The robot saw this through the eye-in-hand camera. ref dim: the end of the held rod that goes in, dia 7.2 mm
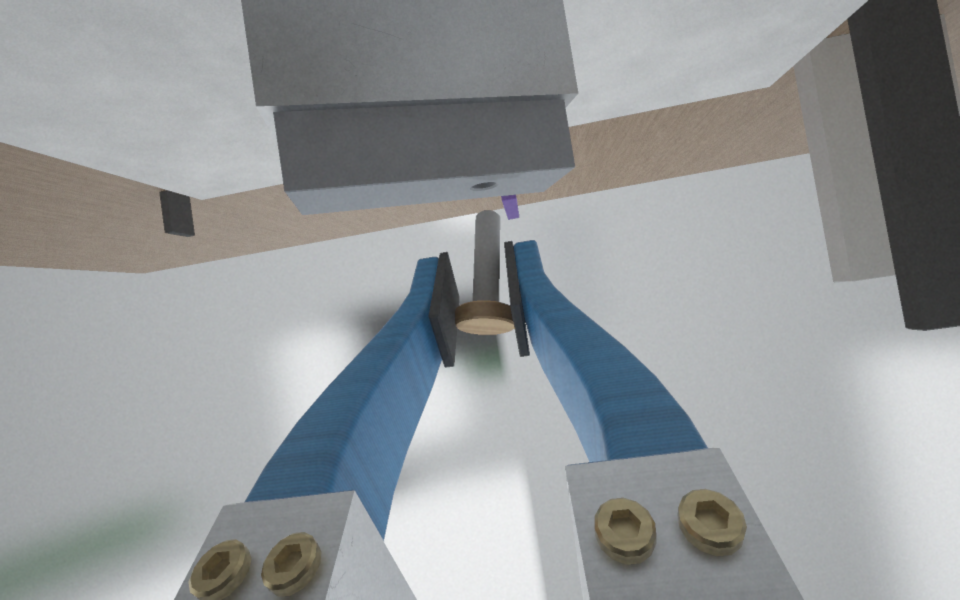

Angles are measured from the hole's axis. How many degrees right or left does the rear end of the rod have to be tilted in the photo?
8.9° right.

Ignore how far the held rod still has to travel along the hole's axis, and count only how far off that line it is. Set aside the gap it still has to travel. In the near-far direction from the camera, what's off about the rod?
It's too near the camera.

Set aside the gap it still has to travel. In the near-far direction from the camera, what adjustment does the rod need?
Move it farther from the camera.

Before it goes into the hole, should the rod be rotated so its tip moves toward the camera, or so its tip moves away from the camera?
It should be rotated so its tip moves toward the camera.

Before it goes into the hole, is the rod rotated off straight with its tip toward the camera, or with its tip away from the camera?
It's rotated with its tip away from the camera.

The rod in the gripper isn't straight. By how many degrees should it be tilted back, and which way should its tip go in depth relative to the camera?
19.8°, tip toward the camera
